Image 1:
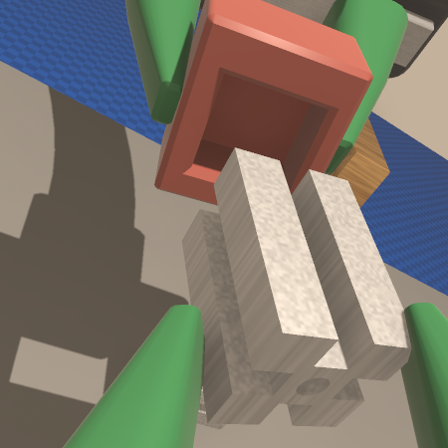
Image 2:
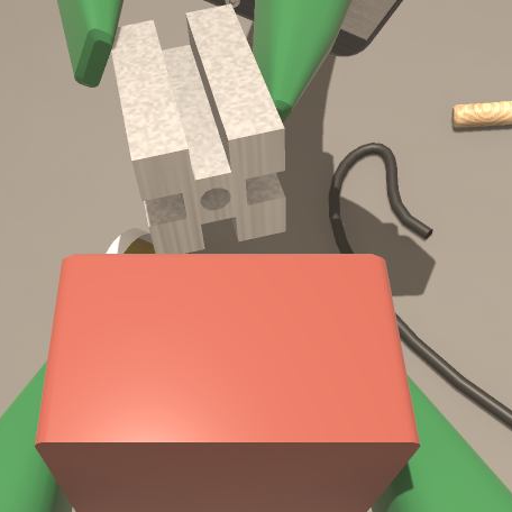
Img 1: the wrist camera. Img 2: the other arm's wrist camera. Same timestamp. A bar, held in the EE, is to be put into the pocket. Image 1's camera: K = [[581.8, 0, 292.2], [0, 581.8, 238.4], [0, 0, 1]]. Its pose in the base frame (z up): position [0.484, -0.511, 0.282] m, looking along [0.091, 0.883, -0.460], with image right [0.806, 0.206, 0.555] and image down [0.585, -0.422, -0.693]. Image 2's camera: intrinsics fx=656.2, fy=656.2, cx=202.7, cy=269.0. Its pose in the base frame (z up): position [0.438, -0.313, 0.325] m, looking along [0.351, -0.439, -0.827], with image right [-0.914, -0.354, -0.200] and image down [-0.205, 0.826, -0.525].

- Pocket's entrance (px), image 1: [258, 142]
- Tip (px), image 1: [264, 211]
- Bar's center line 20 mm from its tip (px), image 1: [282, 275]
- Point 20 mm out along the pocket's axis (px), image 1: [262, 180]
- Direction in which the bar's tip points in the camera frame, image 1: [-0.23, -0.73, 0.65]
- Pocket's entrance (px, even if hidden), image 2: [216, 341]
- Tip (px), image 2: [215, 199]
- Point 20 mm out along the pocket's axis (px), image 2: [215, 251]
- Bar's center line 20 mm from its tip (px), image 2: [198, 138]
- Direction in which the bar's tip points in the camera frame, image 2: [0.19, 0.76, -0.62]
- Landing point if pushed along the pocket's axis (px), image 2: [217, 341]
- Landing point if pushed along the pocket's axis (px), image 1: [258, 141]

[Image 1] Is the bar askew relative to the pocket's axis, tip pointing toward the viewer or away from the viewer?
Toward

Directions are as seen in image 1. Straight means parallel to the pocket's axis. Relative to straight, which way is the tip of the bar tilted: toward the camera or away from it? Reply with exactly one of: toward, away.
toward

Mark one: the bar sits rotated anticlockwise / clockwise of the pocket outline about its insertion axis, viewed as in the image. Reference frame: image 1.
clockwise

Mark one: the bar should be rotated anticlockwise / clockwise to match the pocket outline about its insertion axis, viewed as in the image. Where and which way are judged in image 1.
anticlockwise

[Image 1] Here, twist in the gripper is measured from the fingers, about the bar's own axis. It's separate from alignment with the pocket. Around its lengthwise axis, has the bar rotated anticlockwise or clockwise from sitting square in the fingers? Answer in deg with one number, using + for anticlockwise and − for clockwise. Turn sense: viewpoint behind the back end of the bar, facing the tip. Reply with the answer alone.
-30

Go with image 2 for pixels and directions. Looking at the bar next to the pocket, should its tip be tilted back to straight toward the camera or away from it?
Its tip should be tilted back away from the camera.
